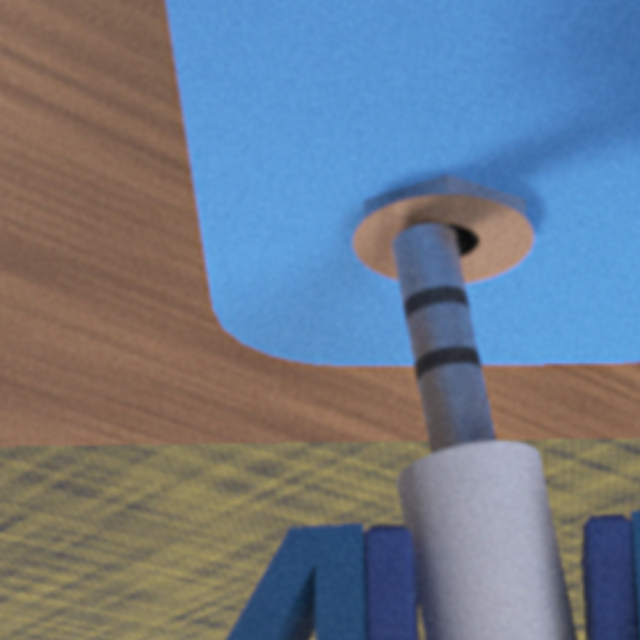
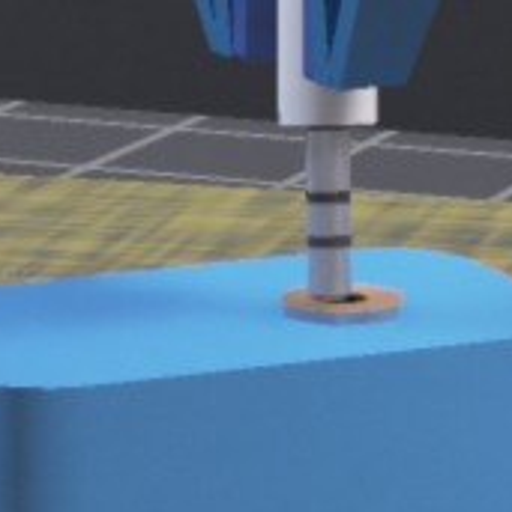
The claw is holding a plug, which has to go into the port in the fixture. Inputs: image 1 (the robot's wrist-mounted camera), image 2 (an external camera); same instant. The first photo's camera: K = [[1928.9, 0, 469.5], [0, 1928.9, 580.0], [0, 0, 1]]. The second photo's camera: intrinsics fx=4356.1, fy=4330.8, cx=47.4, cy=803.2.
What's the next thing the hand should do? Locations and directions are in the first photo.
Tilt the plug's tail end 8° left and 3° to the near side, pivoting on its tip. Move the plug 1.2 mm right and 1.8 mm to the far side. Then guide it straight in.
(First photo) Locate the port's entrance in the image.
(443, 241)
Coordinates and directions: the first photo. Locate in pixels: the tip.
(421, 231)
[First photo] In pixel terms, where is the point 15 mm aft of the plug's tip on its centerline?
(471, 487)
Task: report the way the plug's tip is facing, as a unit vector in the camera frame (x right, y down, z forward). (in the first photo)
[-0.18, -0.94, 0.28]
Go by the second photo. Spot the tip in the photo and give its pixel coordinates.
(329, 299)
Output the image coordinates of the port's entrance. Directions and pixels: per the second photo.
(342, 298)
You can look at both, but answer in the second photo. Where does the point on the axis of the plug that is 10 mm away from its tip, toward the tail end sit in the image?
(328, 173)
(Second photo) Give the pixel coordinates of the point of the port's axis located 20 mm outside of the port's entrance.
(345, 50)
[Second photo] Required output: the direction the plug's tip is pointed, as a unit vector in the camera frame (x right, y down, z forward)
[0.02, 0.98, 0.19]
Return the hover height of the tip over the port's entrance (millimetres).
0.3
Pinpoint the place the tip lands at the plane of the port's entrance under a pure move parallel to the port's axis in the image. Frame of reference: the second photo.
(329, 303)
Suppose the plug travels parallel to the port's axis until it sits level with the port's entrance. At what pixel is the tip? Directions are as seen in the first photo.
(421, 225)
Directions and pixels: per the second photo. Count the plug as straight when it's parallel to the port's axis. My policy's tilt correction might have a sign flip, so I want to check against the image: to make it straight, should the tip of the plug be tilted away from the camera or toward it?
The tip should be tilted away from the camera.
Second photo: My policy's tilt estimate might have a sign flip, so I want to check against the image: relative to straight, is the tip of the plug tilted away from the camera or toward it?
The tip is tilted toward the camera.
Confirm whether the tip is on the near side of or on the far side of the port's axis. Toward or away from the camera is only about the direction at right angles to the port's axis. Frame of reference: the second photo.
Near side
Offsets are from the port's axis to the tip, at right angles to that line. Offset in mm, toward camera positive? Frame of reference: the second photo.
1.9 mm
